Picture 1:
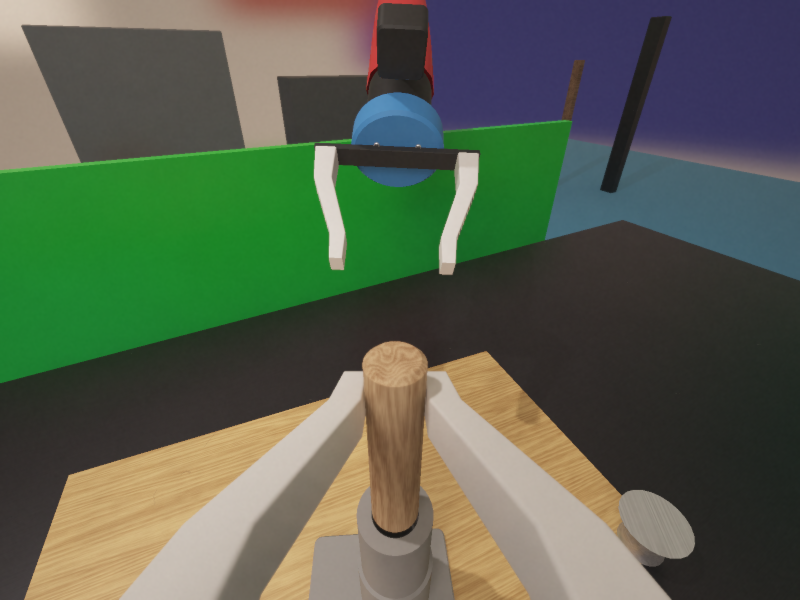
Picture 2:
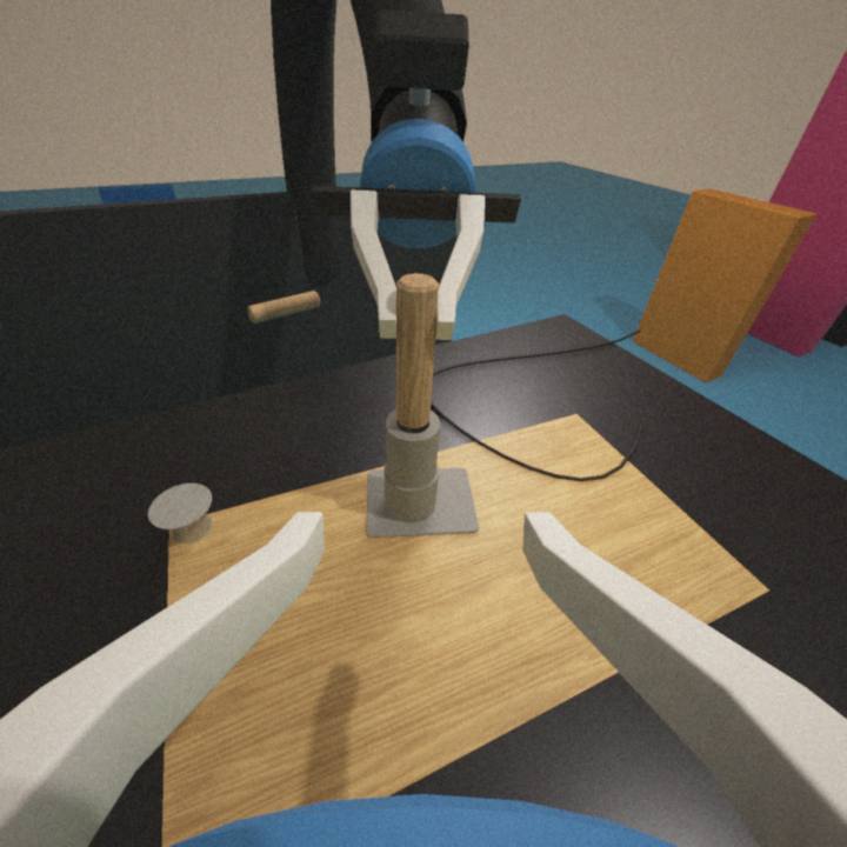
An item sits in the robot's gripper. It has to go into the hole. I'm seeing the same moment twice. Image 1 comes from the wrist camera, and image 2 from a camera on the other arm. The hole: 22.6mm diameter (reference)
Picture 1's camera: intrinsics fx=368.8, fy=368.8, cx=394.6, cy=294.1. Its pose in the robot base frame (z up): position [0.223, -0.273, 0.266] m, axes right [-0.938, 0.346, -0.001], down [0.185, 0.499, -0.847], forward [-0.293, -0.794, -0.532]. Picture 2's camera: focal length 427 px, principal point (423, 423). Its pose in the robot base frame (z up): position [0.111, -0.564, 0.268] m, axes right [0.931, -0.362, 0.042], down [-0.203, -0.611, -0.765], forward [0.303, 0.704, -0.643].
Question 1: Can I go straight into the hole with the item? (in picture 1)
Yes. It's lined up and straight, so guide it straight in.
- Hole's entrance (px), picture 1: (395, 512)
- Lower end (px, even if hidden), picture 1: (395, 509)
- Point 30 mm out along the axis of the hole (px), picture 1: (395, 475)
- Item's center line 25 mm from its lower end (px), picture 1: (395, 478)
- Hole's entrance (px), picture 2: (413, 422)
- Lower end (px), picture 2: (413, 419)
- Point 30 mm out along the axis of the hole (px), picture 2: (414, 385)
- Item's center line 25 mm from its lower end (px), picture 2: (414, 388)
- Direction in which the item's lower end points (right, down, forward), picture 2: [-0.04, 0.76, 0.64]
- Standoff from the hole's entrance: 3 mm
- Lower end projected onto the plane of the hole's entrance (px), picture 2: (413, 422)
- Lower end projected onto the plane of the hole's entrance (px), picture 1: (395, 512)
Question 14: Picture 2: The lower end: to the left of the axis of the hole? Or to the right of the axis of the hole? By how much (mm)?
0 mm
